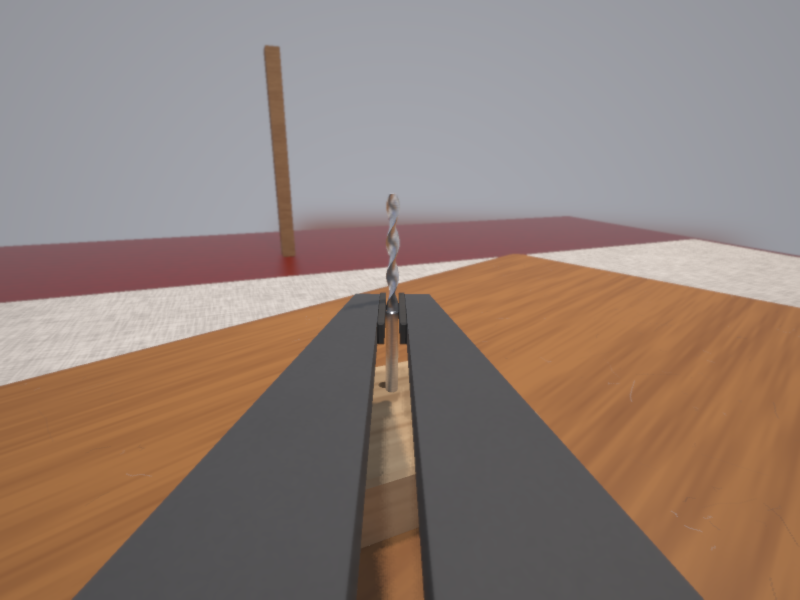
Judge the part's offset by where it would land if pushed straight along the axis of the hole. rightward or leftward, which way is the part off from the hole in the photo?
rightward

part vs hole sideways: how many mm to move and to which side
2.1 mm, left

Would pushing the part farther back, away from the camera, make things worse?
No

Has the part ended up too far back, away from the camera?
No

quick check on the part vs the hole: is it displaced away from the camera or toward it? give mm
toward the camera, 8.7 mm
